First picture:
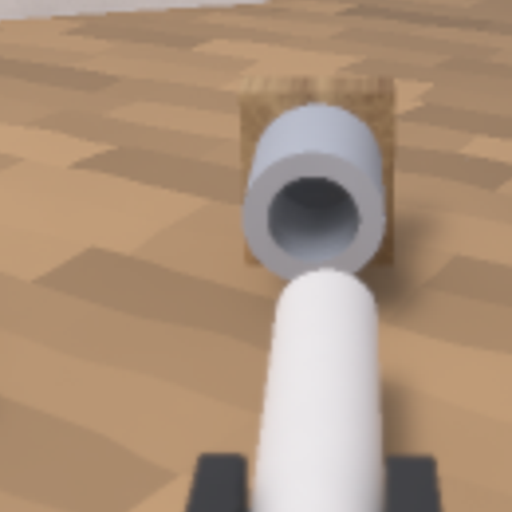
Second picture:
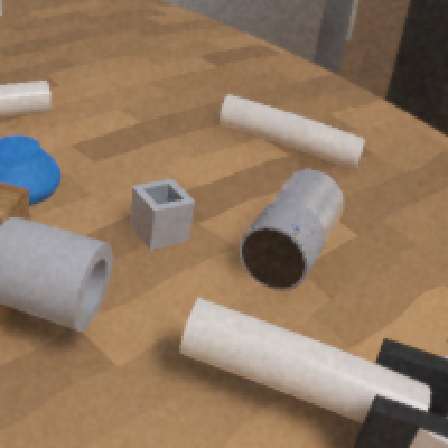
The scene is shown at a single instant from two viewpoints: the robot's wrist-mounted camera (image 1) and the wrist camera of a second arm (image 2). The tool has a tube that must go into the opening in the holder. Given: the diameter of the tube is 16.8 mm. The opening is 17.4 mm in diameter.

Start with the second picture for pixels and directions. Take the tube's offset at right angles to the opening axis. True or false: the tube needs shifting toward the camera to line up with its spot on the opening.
True
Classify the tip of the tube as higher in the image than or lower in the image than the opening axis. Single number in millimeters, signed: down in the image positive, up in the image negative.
1.6
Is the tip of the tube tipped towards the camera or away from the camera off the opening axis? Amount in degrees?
0 degrees
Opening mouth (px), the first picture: x=313, y=219
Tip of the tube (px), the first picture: x=326, y=315
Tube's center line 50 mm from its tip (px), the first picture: x=318, y=494
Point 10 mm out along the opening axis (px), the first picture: x=311, y=241
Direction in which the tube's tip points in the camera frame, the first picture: [0.00, -0.40, 0.92]
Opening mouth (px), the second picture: x=94, y=287
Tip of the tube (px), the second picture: x=190, y=326
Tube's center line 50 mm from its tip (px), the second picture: x=353, y=387
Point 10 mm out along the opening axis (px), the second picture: x=126, y=298
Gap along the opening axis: 29.0 mm
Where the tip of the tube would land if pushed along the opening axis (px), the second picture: x=98, y=294
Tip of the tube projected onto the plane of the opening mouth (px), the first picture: x=330, y=245
